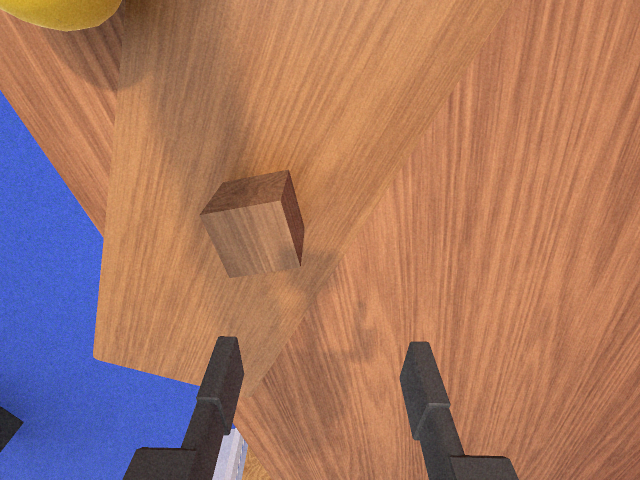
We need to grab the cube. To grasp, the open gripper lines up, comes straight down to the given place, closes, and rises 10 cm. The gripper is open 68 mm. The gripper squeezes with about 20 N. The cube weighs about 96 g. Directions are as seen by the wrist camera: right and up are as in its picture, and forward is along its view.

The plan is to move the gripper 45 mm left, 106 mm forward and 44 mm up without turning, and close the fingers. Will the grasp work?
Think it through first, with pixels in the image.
Open fingertips: (219, 246) and (307, 248)
Their height above the table: 34 mm
Way in: clear.
The fingers overlap it by 20 mm from their tips.
Width at the pads: 58 mm
Once gripped, the pads press on it about 5° from head-on.
Weight: about 96 g
Center of mass: (259, 222), 19 mm horizontally from the middle of where it's gripped
The pads can hold that.
Answer: Yes
